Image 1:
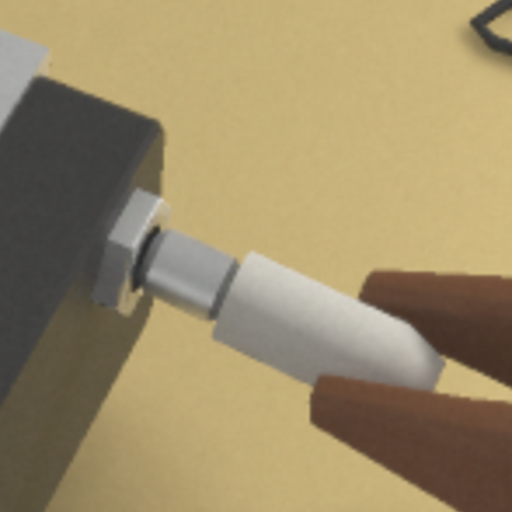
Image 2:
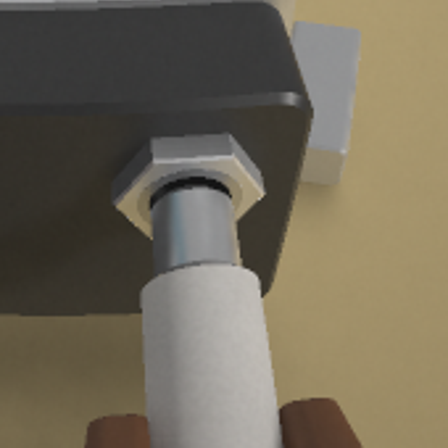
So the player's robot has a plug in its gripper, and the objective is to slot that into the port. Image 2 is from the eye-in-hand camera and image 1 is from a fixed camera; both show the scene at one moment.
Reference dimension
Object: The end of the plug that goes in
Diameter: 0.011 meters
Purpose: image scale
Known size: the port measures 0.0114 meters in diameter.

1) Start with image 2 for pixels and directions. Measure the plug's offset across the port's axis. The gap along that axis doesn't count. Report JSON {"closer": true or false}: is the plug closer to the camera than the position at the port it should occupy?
{"closer": true}

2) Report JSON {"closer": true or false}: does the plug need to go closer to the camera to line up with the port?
{"closer": false}

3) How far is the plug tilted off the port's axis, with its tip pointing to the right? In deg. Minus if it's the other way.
1

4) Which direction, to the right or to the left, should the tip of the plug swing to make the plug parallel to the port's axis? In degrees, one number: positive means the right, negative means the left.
-1

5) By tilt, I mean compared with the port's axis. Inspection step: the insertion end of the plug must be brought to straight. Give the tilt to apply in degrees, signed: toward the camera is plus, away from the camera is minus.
-6°

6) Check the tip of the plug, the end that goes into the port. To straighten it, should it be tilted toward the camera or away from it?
Away from it
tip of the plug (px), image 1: (148, 255)
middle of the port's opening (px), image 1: (145, 258)
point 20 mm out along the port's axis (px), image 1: (265, 307)
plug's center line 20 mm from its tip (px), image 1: (267, 311)
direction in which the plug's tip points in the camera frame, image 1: [-0.89, -0.39, 0.24]
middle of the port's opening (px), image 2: (190, 202)
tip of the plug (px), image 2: (190, 200)
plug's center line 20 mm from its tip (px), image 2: (204, 332)
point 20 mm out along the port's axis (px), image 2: (205, 326)
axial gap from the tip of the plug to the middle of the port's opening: 1 mm
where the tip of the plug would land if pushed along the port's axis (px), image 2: (190, 197)
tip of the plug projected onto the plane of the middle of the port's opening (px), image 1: (145, 254)

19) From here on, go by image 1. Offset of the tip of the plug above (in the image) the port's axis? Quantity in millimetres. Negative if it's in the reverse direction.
1
